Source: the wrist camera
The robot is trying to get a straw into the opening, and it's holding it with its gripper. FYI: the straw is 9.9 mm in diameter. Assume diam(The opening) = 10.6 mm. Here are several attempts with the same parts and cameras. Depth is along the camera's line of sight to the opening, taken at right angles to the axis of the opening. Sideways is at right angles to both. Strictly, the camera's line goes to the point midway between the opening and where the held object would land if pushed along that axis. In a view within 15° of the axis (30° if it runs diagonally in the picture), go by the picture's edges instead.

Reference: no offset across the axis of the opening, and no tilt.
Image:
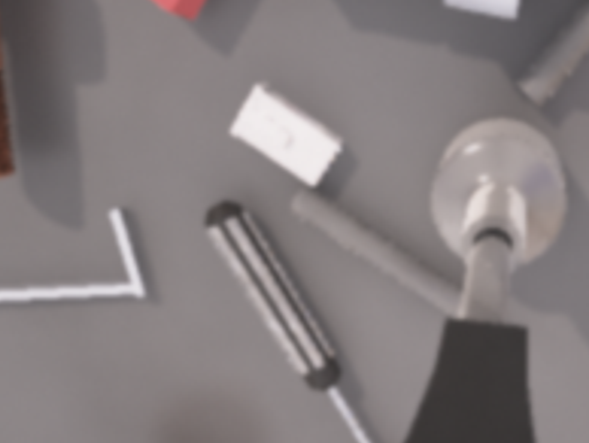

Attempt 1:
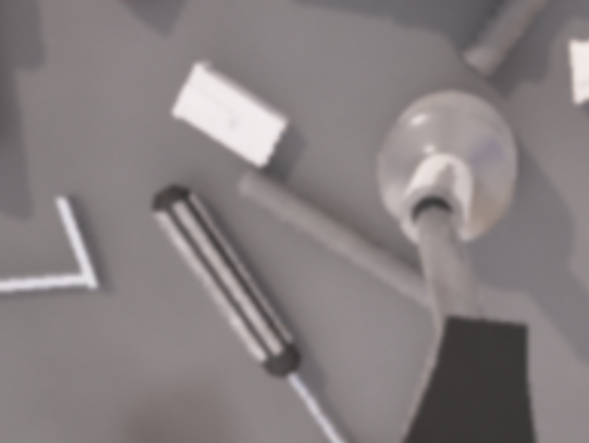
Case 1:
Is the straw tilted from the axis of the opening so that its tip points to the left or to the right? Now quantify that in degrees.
Left, 14°
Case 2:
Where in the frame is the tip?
(436, 227)
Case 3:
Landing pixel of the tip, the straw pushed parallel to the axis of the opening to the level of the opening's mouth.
(439, 217)

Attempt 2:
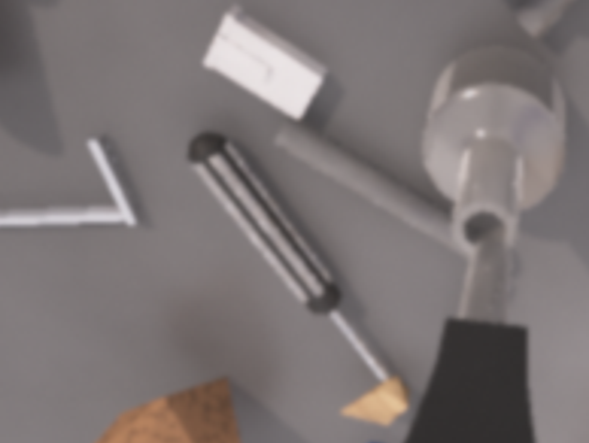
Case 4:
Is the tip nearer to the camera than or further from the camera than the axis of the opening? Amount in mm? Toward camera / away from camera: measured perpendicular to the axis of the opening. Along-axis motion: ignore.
Further, 5 mm
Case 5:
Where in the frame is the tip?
(491, 257)
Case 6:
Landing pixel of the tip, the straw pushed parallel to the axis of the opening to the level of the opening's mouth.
(492, 248)

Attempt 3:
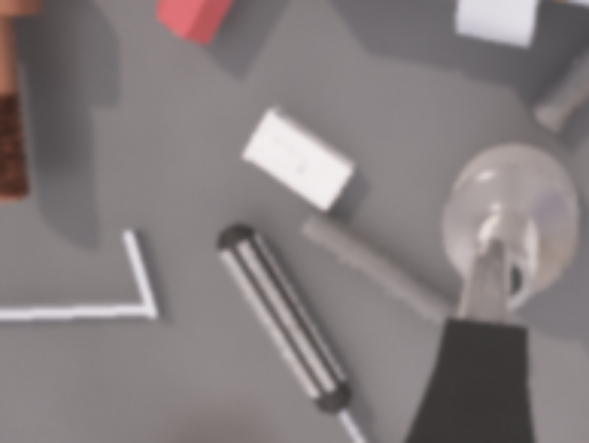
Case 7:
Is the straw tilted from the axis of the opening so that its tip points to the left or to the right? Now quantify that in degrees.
Left, 2°
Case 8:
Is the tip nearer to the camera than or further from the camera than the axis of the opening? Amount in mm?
Nearer, 5 mm
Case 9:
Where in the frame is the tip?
(491, 257)
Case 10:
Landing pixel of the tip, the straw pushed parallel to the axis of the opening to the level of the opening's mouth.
(491, 256)

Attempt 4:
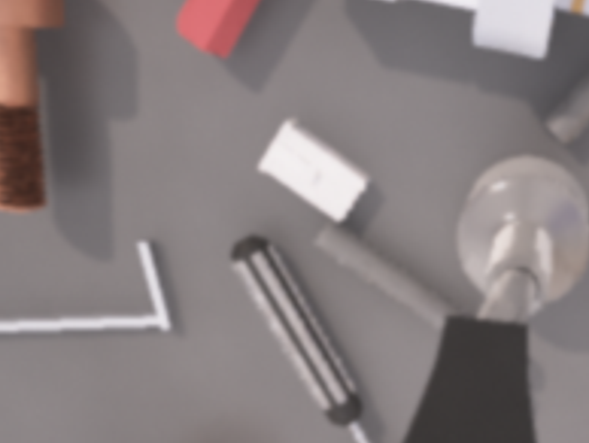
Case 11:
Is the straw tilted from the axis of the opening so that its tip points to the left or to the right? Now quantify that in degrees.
Right, 5°
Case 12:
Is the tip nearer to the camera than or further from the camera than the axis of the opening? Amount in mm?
0 mm
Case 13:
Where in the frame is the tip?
(516, 287)
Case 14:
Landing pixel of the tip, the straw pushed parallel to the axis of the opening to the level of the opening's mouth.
(516, 286)

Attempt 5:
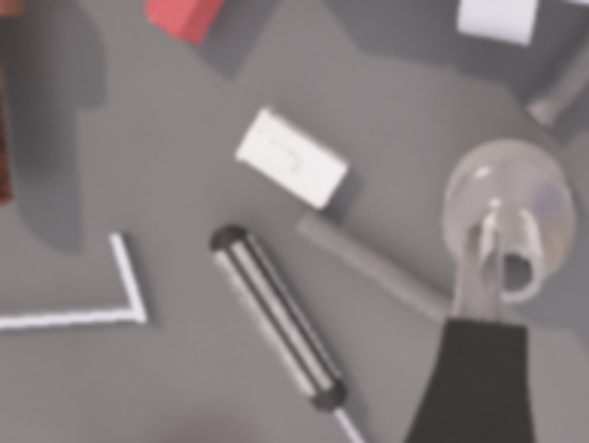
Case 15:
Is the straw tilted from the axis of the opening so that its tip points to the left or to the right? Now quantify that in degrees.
0°
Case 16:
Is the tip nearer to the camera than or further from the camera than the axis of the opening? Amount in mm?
Nearer, 10 mm
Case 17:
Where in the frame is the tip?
(481, 243)
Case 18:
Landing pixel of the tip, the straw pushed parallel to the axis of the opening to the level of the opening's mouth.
(481, 235)

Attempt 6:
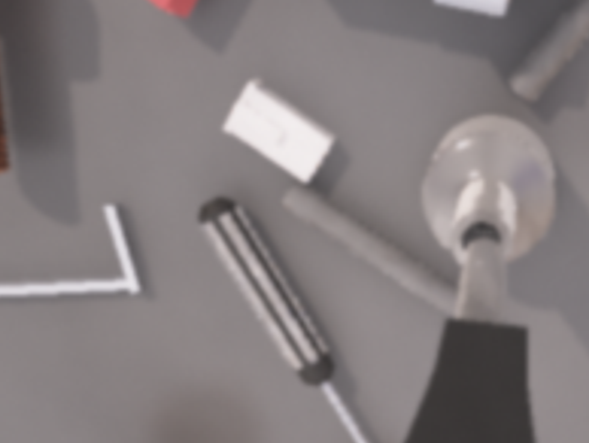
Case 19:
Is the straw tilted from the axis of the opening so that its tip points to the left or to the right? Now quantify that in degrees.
Left, 1°
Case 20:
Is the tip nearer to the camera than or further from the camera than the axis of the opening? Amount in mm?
0 mm
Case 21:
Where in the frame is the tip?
(484, 258)
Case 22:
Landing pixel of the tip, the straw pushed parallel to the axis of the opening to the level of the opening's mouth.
(487, 244)
